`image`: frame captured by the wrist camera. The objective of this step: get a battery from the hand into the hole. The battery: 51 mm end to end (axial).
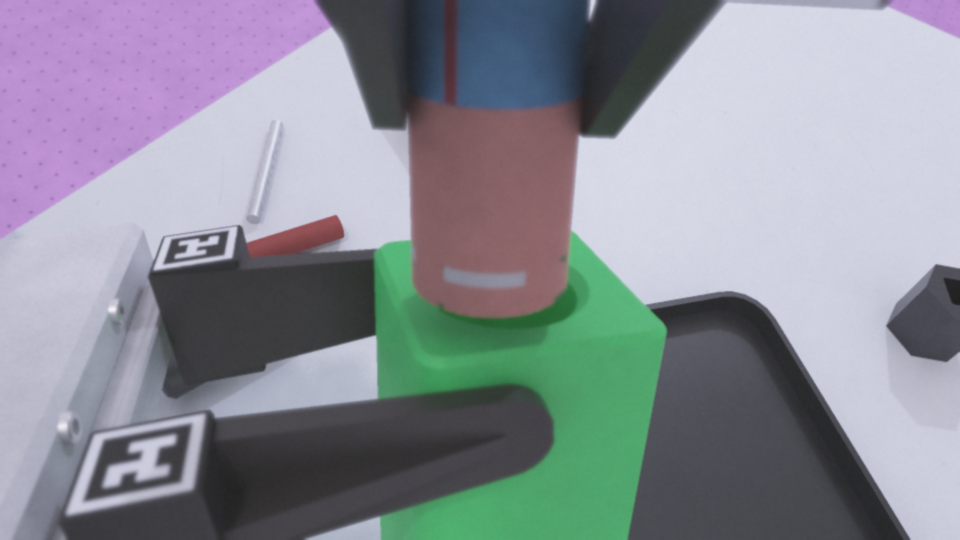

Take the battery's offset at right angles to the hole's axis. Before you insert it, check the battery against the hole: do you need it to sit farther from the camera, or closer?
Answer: Farther
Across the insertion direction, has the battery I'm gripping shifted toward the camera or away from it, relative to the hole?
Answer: It has shifted toward the camera.
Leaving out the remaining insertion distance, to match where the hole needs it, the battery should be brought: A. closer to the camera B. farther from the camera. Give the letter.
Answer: B
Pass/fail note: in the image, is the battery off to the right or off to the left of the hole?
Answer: Off to the left
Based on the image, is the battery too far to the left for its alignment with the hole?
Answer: Yes
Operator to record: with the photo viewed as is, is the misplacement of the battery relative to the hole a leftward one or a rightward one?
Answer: Leftward
